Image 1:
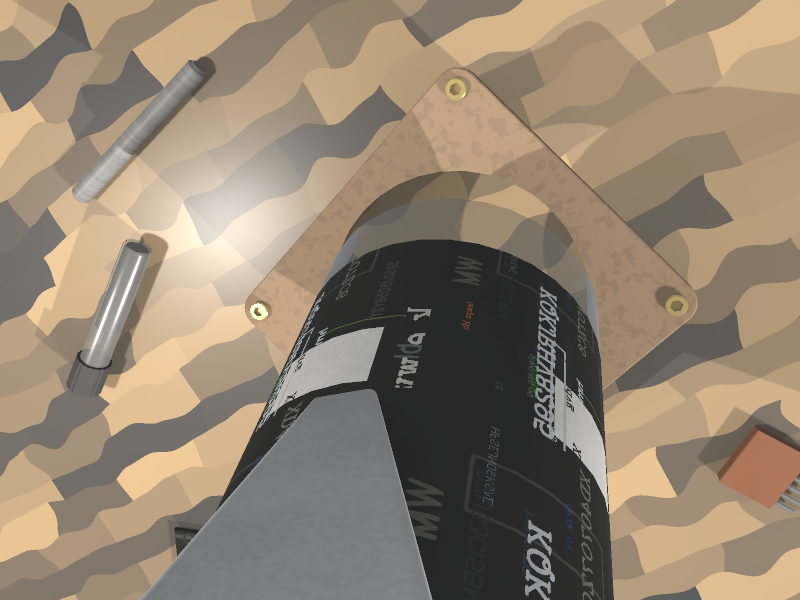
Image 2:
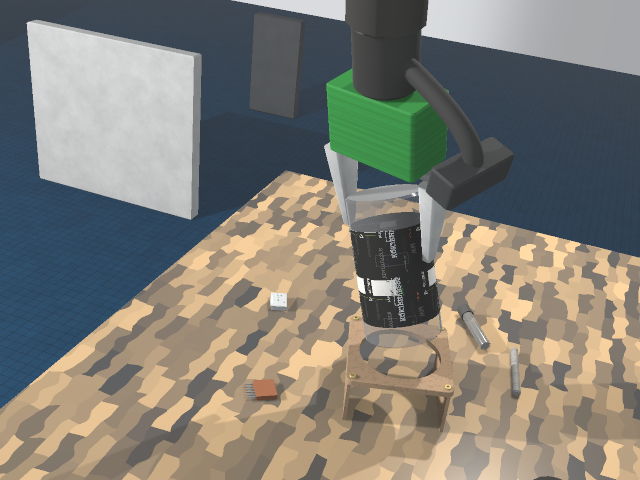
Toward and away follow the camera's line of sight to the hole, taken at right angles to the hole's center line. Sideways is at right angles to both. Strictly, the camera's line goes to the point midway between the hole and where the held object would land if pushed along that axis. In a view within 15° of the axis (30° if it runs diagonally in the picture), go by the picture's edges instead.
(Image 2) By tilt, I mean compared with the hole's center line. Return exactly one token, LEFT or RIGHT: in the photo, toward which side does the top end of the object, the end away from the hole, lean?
LEFT

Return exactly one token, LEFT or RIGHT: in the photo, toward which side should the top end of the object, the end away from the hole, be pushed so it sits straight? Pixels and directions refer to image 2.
RIGHT

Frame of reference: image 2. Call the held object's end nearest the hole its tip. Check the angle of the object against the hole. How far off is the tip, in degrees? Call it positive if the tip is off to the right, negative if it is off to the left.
+17°

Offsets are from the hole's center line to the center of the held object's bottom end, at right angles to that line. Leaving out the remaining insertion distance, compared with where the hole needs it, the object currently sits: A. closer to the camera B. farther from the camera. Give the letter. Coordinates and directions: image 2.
A

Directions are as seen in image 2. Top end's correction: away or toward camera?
toward
